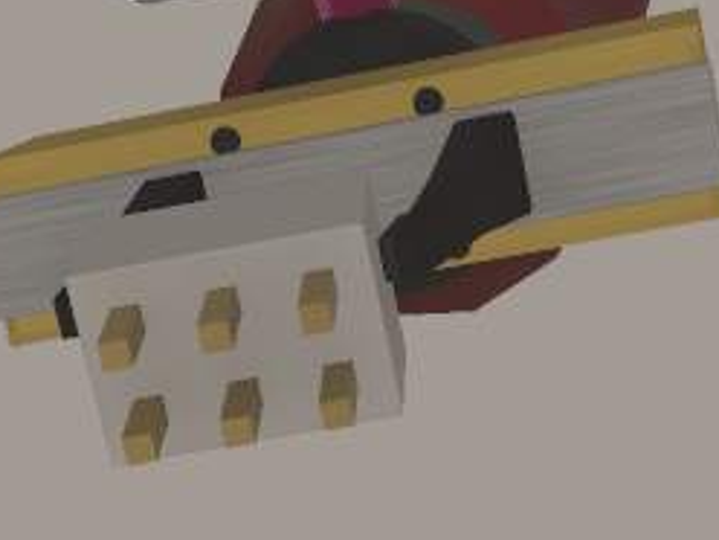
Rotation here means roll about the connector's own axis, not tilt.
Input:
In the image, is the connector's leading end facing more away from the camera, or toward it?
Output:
toward

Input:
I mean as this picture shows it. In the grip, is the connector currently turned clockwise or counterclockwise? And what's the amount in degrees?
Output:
clockwise, 1 degree

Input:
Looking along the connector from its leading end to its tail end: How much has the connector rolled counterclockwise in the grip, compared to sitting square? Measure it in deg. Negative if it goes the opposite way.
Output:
-1

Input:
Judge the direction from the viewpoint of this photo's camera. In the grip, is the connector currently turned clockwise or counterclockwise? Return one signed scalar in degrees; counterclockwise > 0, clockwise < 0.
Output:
-1
